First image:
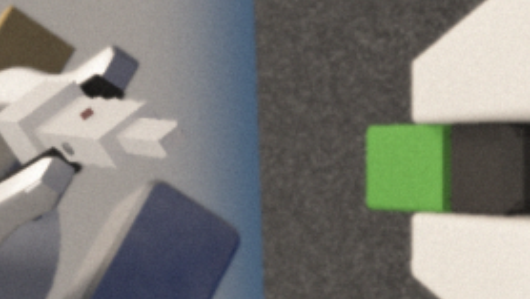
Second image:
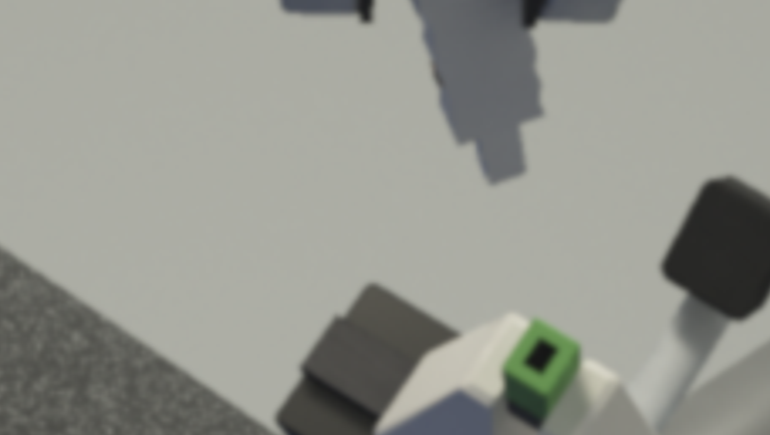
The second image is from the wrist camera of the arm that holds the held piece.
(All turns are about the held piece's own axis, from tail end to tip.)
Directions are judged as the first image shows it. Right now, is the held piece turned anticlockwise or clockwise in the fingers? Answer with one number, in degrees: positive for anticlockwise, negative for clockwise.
-18

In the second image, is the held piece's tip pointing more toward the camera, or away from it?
Away

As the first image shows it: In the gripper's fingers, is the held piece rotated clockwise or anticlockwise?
Clockwise

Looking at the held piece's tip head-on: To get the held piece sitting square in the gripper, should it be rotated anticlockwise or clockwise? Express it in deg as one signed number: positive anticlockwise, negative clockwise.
+18

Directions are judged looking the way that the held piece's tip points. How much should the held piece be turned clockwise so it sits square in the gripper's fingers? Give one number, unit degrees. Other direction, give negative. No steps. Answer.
+18
